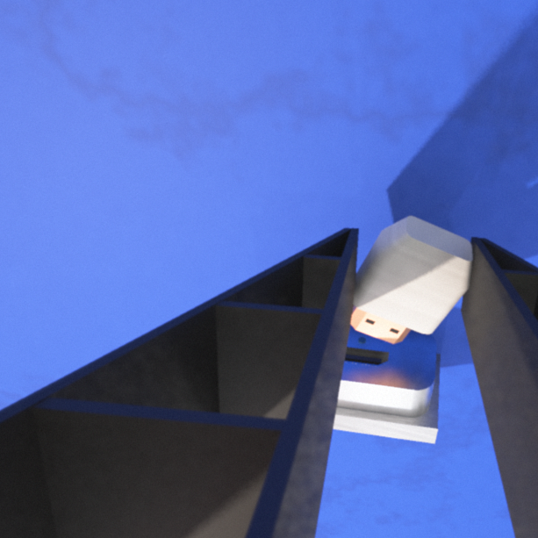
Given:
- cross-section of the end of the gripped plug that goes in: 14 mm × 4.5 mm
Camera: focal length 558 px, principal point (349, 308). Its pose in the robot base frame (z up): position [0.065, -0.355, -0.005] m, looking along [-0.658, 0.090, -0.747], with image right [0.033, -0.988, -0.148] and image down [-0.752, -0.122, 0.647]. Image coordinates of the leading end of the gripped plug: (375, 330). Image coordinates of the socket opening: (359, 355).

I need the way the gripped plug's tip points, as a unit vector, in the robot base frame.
[-0.93, 0.37, -0.03]
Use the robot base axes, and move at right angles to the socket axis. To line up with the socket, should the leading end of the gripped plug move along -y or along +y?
+y
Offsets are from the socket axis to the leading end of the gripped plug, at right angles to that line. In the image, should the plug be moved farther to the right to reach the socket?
No
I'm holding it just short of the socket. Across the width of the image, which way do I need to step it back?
To the left.
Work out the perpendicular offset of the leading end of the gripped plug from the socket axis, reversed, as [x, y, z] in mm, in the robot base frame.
[0.0, 3.4, -0.3]
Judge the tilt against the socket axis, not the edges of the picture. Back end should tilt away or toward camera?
away
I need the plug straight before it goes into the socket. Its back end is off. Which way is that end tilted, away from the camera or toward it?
Toward the camera.
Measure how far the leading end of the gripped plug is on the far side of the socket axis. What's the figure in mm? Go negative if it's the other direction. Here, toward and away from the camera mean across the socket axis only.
-1
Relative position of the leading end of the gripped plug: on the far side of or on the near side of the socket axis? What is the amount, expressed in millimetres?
1 mm to the near side
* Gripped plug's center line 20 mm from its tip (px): (415, 273)
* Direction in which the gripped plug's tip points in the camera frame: [-0.39, 0.63, 0.67]
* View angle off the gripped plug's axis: 47.5°
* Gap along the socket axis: 9 mm
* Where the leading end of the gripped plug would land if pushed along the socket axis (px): (372, 358)
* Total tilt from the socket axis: 21.9°
